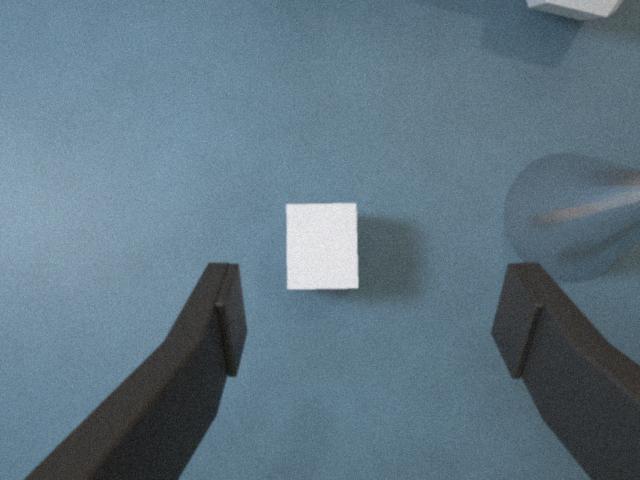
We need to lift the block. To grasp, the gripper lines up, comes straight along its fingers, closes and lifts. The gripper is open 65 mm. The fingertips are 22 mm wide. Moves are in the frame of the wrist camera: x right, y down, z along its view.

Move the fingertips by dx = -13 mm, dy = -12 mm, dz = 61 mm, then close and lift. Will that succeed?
No.

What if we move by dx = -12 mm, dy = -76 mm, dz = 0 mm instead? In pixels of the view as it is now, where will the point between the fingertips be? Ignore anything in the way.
[323, 2]

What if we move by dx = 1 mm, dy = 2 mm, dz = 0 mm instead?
[372, 307]
